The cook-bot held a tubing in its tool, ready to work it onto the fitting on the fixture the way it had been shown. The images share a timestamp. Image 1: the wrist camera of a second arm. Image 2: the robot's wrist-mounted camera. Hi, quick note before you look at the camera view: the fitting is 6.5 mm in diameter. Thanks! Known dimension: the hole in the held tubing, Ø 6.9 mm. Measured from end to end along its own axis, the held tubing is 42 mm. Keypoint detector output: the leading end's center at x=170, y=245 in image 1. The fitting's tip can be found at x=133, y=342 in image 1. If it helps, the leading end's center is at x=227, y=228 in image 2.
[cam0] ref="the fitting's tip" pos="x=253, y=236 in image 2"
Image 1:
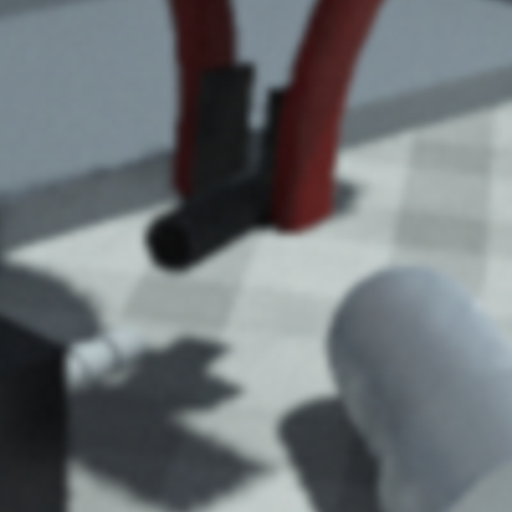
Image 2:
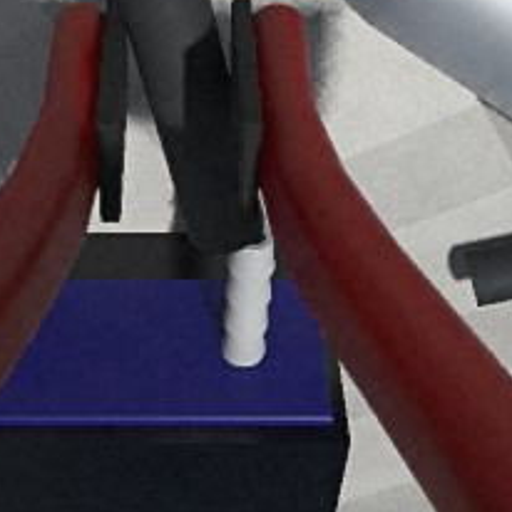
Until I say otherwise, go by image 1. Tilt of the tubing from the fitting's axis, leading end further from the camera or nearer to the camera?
Nearer
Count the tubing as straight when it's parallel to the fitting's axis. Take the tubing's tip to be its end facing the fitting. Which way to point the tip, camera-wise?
Away from the camera.
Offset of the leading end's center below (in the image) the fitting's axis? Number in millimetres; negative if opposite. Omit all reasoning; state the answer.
-11
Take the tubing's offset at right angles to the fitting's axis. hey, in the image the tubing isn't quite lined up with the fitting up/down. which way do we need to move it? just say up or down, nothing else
down
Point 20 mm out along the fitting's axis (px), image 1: x=224, y=301
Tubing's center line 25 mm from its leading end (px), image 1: x=244, y=203
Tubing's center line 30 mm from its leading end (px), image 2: x=172, y=28
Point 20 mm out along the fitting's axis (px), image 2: x=264, y=128
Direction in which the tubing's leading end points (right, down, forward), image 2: [0.22, 0.79, 0.58]
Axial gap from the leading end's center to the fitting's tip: 13 mm
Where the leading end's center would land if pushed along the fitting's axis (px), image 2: x=222, y=294
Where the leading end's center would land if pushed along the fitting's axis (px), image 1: x=111, y=269
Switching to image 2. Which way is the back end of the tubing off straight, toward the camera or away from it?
Away from the camera, by 3°.
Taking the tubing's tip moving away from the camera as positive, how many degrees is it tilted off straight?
-3°
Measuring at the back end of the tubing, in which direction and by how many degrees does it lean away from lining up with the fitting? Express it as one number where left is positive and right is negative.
+14°
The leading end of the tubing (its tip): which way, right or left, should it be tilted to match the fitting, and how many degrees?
Left, 14°
